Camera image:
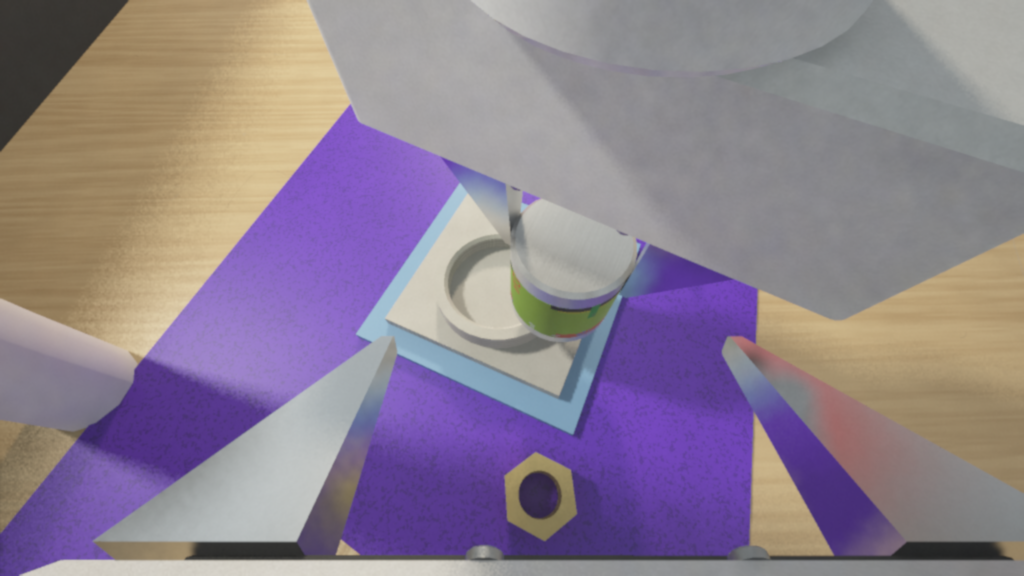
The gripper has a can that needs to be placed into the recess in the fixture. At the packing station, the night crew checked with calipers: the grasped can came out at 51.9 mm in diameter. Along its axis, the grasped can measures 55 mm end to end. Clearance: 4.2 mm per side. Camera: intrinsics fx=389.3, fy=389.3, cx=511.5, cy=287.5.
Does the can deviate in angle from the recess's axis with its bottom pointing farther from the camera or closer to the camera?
Farther
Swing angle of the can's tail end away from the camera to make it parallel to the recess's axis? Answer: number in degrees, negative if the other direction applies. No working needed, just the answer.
2
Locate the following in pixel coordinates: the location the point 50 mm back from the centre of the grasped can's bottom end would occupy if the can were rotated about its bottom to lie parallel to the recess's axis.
[571, 242]
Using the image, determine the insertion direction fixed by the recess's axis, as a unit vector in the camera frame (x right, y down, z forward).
[0.00, 0.48, 0.88]
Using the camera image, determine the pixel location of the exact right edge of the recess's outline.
[550, 282]
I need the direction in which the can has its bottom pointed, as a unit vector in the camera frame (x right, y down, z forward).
[0.00, 0.44, 0.90]
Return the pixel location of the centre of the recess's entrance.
[498, 278]
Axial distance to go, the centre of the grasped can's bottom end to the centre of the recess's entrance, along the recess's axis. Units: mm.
12.7 mm
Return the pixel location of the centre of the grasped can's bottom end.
[559, 296]
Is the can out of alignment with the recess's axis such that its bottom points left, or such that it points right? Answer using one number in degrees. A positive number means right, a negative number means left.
0
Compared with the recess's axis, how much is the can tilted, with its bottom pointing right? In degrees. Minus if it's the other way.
0
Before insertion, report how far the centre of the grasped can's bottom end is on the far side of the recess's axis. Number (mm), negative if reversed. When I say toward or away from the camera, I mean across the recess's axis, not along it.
-15.9
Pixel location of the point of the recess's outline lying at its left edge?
[448, 274]
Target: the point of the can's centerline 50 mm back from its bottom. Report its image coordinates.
[572, 246]
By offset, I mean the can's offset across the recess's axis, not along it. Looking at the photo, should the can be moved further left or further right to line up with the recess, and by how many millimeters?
Further left, 34.2 mm
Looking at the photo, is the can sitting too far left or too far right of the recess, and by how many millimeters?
Too far right, 34.2 mm
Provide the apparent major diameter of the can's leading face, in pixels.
90 px
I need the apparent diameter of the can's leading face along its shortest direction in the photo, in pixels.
80 px
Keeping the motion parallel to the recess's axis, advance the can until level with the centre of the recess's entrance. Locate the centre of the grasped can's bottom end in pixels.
[556, 307]
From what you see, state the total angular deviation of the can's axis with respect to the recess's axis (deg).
2 degrees
